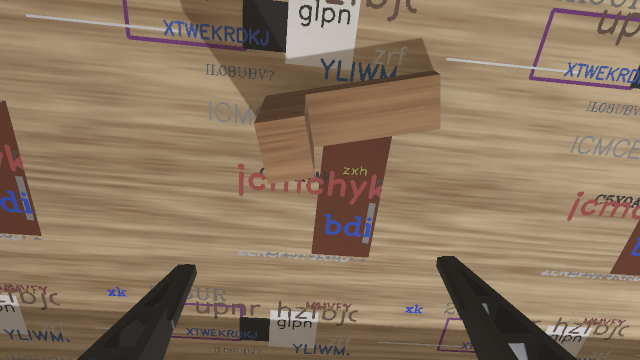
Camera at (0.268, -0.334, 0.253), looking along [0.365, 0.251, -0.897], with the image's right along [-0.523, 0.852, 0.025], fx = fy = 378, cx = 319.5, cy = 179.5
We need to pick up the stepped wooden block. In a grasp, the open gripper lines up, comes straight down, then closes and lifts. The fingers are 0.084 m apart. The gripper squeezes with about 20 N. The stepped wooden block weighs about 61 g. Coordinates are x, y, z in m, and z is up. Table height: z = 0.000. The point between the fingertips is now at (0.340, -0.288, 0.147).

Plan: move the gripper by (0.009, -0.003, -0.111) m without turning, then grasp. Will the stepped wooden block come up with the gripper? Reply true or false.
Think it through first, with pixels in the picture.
Open fingertips: (234, 160) and (369, 156)
Their height above the table: 0.036 m
Way in: clear.
The fingers overlap it by 0.024 m from their tips.
Width at the pads: 0.027 m
Once gripped, the pads press on it about 5° from head-on.
Weight: about 61 g
Center of mass: (325, 122), 0.027 m horizontally from the middle of where it's gripped
The pads can hold that.
Answer: true

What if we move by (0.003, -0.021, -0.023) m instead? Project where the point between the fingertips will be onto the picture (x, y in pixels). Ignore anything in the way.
(267, 211)

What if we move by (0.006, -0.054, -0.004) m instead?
(167, 204)

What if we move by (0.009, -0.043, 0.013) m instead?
(179, 257)

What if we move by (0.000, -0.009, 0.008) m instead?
(295, 270)
